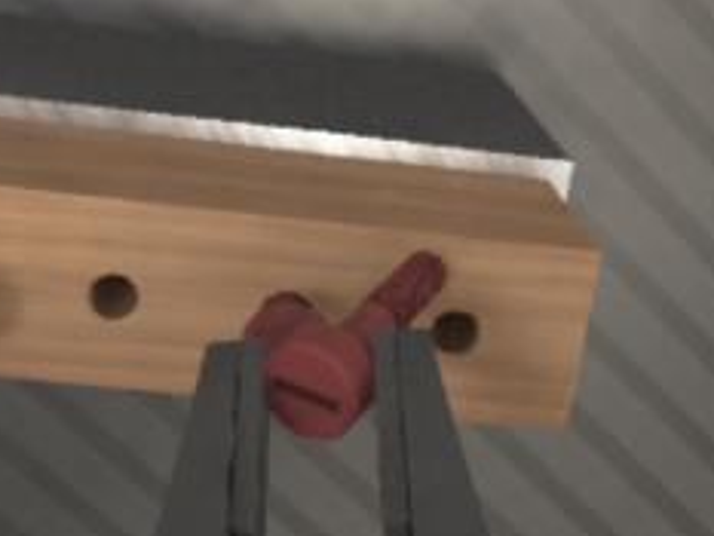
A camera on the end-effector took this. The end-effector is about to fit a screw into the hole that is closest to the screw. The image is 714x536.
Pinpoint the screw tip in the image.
(427, 270)

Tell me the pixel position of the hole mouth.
(454, 333)

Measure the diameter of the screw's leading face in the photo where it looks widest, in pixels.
45

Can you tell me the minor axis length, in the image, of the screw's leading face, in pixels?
38

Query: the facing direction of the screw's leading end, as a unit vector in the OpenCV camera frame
[0.43, -0.27, 0.86]

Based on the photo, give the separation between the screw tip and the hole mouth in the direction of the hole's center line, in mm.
1.2

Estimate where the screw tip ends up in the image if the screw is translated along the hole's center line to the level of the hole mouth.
(425, 266)

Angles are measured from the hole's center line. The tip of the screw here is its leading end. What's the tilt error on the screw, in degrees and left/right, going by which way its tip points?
28° right

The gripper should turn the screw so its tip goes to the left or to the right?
So the tip goes to the left.

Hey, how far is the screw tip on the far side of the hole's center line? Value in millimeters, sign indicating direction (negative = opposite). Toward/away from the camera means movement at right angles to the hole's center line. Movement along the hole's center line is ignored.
-8.5

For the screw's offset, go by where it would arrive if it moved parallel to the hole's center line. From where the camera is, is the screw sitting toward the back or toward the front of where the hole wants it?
front
